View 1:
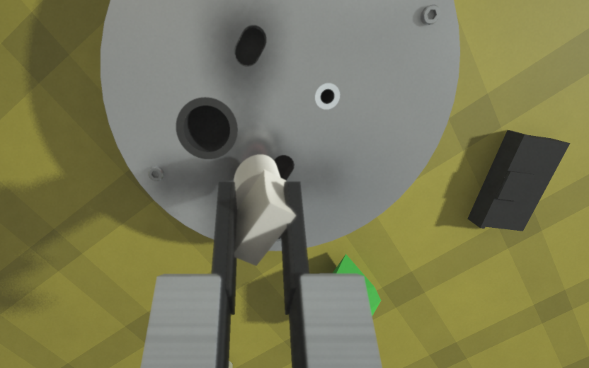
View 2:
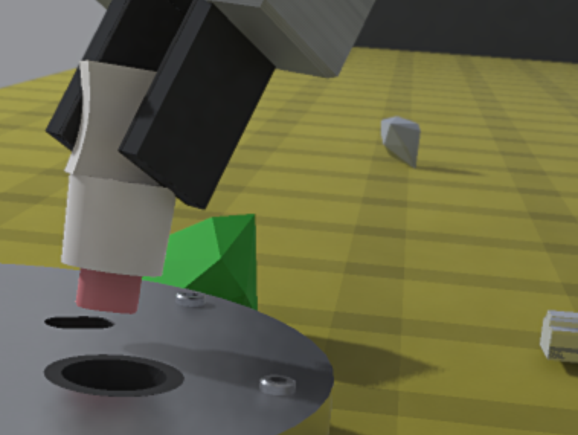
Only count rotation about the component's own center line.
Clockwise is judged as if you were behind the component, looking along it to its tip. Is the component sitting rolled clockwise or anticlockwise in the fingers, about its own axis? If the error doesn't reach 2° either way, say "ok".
Clockwise

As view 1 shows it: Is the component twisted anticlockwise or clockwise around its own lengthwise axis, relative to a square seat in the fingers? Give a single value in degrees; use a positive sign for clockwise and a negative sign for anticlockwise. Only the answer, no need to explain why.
+31

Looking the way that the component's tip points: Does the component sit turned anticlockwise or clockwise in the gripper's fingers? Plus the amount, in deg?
Clockwise, 31°
